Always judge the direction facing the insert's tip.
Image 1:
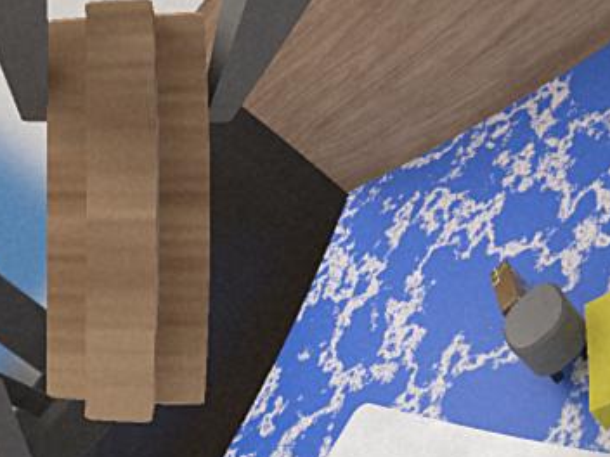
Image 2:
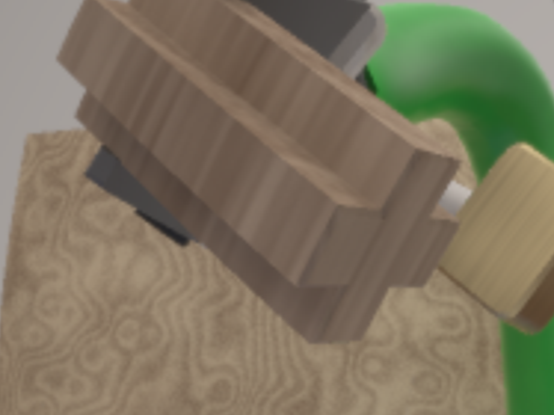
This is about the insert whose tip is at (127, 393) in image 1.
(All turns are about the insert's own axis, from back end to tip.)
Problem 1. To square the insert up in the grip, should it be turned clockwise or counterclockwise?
clockwise
